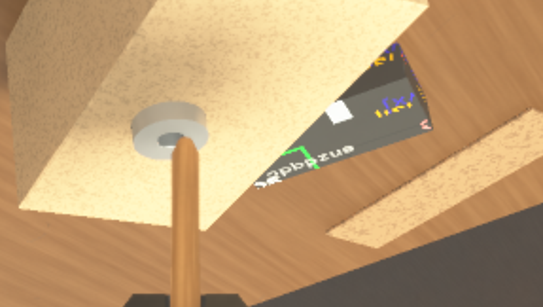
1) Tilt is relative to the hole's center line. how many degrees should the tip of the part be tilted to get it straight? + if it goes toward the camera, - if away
+9.8°
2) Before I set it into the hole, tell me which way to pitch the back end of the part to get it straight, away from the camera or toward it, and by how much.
Away from the camera by 9.8°
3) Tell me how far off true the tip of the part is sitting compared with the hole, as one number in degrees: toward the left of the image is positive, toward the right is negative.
-6.3°
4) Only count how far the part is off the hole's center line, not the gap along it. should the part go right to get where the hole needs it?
no
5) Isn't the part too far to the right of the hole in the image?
Yes
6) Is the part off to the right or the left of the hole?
It's off to the right.
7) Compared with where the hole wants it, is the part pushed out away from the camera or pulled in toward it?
Pulled in
